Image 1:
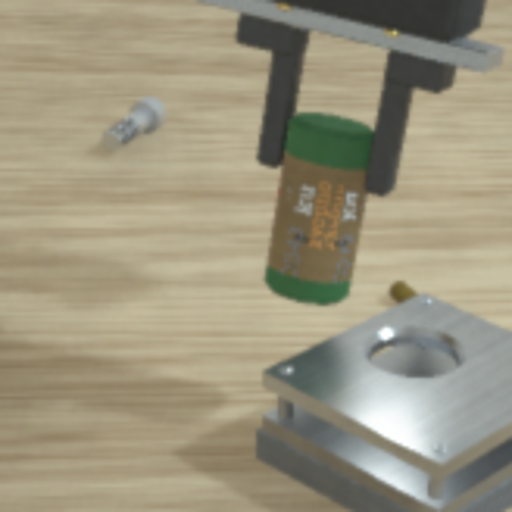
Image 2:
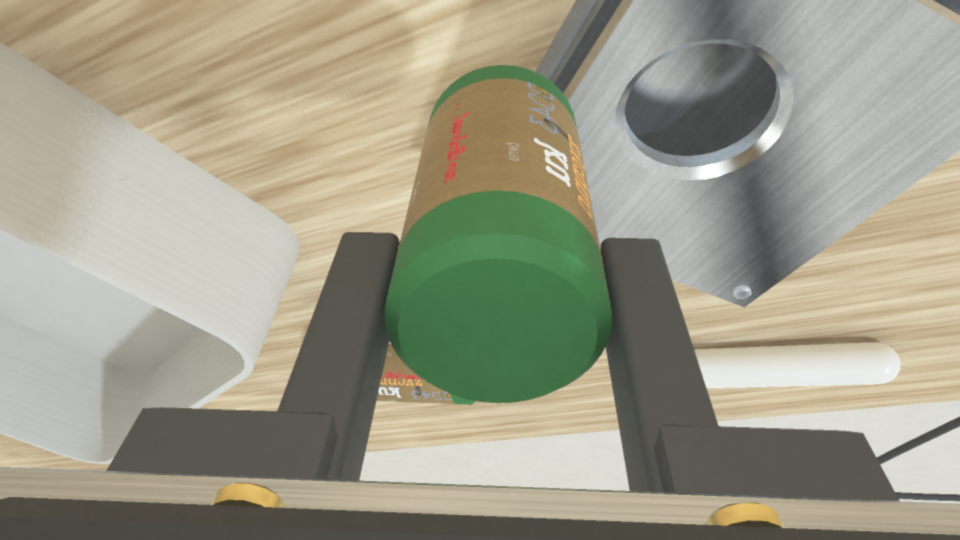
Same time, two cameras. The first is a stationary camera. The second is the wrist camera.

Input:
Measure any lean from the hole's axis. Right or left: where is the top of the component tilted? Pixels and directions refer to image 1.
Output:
right

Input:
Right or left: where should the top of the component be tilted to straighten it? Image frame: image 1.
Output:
left

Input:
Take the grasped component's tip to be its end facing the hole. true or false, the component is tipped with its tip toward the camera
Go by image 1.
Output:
true

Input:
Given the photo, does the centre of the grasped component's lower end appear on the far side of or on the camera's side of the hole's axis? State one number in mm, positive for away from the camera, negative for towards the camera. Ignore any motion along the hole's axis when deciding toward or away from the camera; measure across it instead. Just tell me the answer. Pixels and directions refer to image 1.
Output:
14.1
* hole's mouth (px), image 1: (414, 351)
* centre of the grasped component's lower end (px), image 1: (305, 292)
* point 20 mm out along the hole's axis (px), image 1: (418, 297)
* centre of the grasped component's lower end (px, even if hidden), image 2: (502, 133)
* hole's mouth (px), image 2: (700, 116)
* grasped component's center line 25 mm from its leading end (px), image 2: (500, 202)
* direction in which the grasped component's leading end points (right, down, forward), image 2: [0.05, -0.62, 0.79]
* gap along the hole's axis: 12.3 mm
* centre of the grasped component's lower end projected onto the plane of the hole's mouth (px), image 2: (507, 96)
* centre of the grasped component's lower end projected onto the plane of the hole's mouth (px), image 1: (305, 325)

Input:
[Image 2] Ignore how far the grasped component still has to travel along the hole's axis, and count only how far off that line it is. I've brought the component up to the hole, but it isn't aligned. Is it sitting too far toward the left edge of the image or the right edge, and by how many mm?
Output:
The left edge, 38.6 mm

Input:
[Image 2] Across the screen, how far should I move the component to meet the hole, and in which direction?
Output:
38.6 mm to the right
